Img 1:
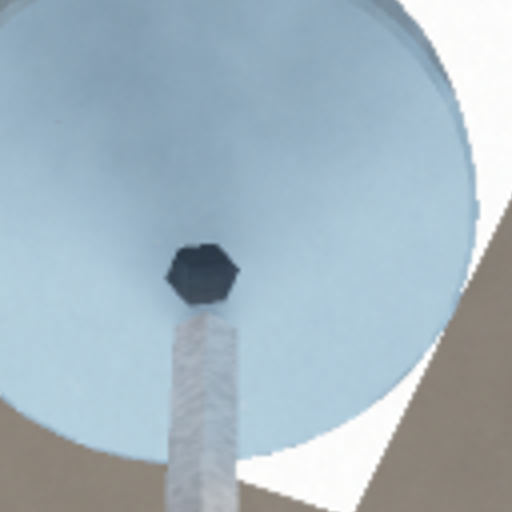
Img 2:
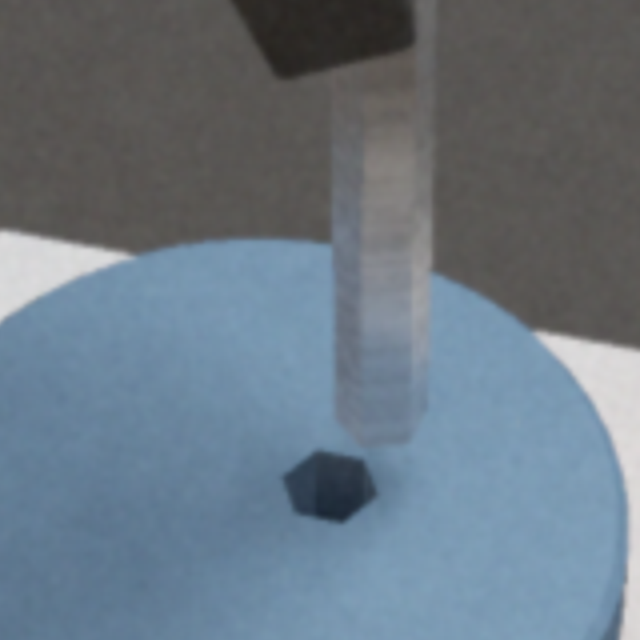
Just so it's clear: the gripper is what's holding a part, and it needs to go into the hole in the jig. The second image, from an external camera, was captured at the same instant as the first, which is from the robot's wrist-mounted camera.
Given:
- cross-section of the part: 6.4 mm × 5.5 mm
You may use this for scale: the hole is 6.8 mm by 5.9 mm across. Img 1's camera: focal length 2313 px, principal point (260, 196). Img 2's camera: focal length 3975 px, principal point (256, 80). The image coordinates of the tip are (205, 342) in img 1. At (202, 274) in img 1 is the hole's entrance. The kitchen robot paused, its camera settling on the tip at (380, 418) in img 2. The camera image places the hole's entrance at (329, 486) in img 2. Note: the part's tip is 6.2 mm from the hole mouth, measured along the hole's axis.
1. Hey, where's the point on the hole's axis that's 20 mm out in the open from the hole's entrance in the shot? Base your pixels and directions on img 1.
(202, 383)
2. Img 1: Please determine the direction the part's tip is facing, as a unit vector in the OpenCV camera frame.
[-0.01, -0.41, 0.91]
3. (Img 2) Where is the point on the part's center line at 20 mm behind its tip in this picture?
(382, 215)
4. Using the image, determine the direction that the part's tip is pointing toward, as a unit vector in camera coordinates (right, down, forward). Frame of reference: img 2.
[0.02, 0.71, 0.71]
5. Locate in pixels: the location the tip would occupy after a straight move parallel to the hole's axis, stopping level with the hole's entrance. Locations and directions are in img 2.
(380, 478)
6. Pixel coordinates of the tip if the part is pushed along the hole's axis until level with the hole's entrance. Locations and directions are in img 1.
(205, 309)
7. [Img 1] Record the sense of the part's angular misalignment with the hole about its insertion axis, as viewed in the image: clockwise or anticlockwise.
anticlockwise
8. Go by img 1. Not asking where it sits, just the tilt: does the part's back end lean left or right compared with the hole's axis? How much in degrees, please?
1° left
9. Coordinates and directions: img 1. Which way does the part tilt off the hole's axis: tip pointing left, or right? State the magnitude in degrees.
1° right
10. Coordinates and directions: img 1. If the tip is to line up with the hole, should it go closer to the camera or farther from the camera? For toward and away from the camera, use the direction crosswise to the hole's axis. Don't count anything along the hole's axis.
Closer
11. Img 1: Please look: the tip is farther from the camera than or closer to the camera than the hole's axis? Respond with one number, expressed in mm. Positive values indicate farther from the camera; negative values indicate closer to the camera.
3.5
